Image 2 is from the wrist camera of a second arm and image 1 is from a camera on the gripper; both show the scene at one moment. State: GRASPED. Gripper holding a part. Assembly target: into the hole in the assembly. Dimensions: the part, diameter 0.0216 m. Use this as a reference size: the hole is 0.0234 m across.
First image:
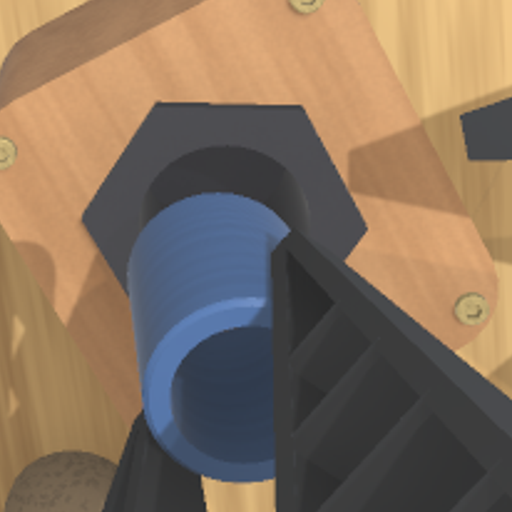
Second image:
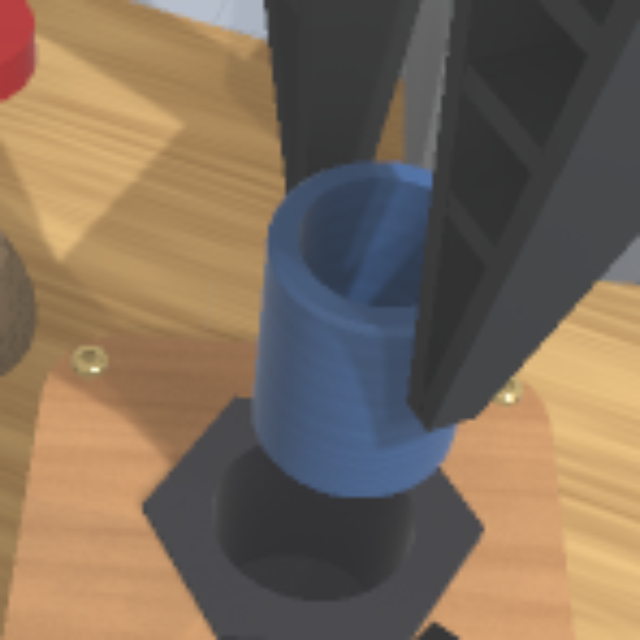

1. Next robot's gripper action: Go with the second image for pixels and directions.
Tilt the part's back end 4 deg to the far side, pivoting on its leading end. Move the part 2 mm left and 2 mm to the near side. Then slide it straight in.
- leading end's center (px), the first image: [214, 274]
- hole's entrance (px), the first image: [224, 224]
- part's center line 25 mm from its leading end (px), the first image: [244, 384]
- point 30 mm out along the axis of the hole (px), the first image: [242, 341]
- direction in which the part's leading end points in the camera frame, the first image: [0.00, -0.28, 0.96]
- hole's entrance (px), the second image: [312, 514]
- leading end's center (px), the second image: [353, 412]
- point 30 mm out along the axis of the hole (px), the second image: [341, 340]
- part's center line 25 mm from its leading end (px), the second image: [382, 256]
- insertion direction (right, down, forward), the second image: [0.01, 0.62, 0.78]
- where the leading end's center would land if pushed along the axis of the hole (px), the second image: [336, 507]
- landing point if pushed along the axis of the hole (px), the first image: [206, 213]
